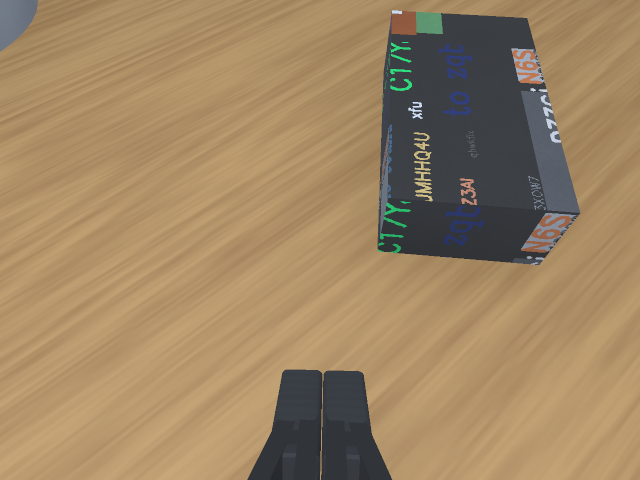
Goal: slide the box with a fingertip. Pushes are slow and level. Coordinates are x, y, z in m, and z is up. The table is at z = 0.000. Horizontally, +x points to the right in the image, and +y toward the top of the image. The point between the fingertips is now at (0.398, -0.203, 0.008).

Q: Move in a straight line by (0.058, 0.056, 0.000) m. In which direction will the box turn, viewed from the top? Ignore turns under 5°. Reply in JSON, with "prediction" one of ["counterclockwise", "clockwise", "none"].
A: {"prediction": "counterclockwise"}

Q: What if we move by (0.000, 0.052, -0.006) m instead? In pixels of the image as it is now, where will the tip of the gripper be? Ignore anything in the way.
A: (321, 221)

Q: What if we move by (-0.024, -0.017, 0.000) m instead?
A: (209, 469)
